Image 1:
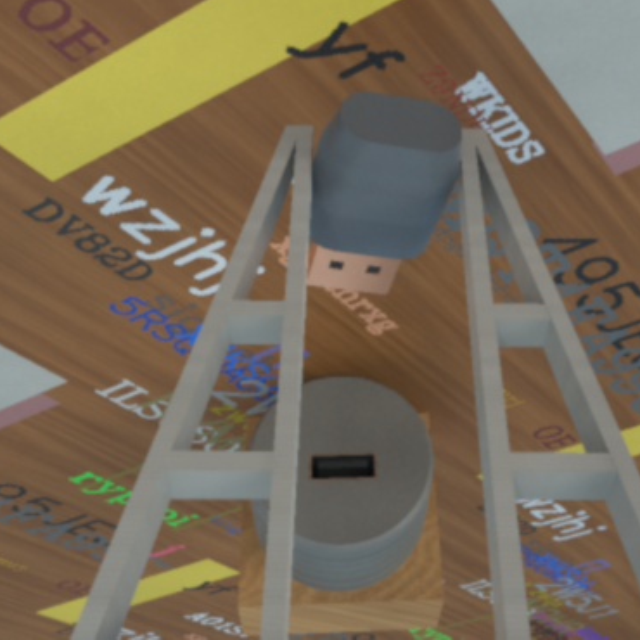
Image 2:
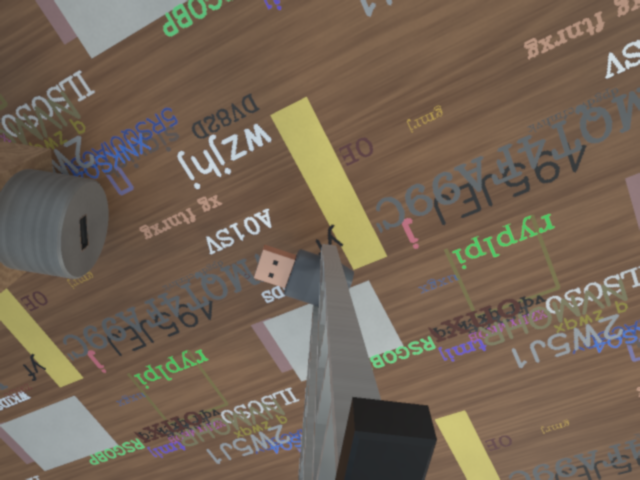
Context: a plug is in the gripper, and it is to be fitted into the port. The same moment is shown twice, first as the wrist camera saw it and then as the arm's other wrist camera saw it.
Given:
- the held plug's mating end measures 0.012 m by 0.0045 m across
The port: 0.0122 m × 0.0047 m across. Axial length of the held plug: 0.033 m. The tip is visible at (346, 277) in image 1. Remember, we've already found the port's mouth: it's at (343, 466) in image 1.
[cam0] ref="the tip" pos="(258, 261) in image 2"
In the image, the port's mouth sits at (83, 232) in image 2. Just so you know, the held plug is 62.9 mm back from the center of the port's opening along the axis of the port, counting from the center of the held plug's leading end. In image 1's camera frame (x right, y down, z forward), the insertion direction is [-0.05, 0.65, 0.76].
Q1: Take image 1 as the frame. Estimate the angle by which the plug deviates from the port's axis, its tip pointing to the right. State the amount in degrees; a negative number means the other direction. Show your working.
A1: Tip at (346, 277)
30 mm back along its center line: (395, 138)
If it were straight, that would be at (350, 137)
The difference has a component of 46.0 px to the right
At about 8.09 px/mm, that's 46.0 / 8.09 = 5.7 mm
Its tail end leans asin(5.7 / 30) = 11° that way, so its tip points to the left
=> -11

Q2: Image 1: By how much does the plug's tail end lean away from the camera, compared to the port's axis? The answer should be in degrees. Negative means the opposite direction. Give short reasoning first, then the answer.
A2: If it were straight, the plug would be seen about 35° from end-on
It's seen about 37° from end-on
Its tail end leans 37 - 35 = 2° further from the camera, so its tip points nearer to the camera
=> 2
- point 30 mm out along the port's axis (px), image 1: (344, 389)
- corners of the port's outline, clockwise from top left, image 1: (311, 456), (374, 454), (375, 477), (311, 479)
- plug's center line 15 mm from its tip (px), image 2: (298, 274)
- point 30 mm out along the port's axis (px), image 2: (167, 246)
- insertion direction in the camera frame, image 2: [-0.99, -0.16, 0.00]
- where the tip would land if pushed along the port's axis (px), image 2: (83, 232)
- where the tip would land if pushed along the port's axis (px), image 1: (342, 466)

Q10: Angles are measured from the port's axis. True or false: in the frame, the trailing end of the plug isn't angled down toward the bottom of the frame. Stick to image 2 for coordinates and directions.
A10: False

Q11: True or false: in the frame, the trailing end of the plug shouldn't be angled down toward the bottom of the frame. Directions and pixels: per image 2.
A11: True

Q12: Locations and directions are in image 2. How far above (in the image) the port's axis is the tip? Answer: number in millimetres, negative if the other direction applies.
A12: 0.1
